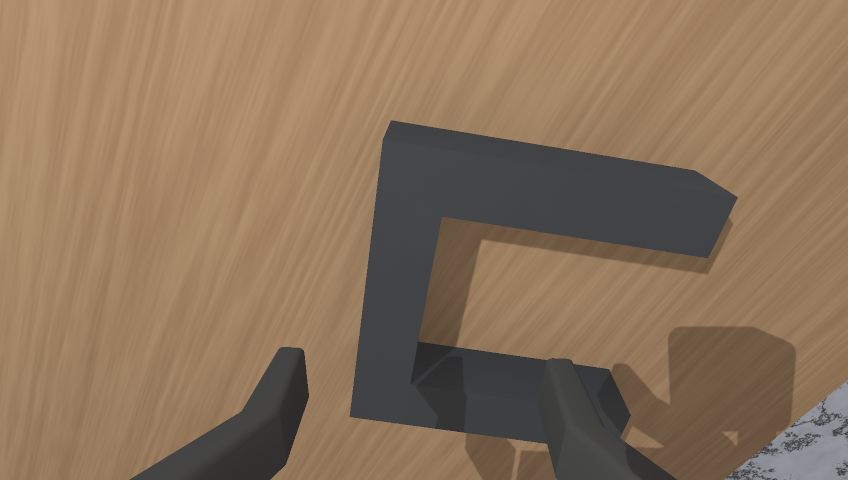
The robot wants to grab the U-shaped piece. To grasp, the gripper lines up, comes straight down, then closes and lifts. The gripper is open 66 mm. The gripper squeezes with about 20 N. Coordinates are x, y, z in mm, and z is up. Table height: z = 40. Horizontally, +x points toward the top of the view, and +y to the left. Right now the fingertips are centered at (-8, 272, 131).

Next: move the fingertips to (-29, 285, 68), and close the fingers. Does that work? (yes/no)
yes

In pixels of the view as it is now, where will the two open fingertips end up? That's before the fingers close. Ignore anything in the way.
(318, 306) and (474, 312)

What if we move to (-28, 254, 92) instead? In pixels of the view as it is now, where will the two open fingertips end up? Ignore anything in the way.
(386, 343) and (563, 350)

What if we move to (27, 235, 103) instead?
(438, 220) and (660, 228)
